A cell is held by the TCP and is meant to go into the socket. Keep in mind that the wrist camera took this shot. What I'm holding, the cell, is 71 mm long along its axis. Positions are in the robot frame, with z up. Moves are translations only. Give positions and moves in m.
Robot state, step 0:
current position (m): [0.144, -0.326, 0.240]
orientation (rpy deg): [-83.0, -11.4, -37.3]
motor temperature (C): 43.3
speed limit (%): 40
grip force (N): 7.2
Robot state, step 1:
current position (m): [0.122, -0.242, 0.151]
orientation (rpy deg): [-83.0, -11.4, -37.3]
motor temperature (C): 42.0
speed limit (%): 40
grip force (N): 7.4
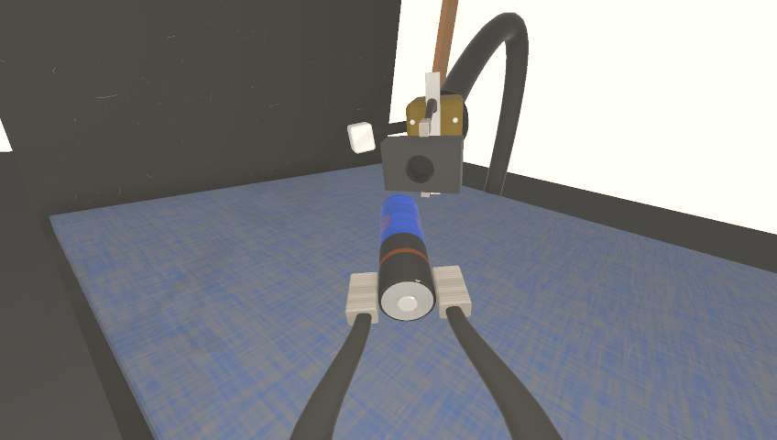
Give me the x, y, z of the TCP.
[0.122, -0.242, 0.151]
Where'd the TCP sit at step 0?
[0.144, -0.326, 0.240]
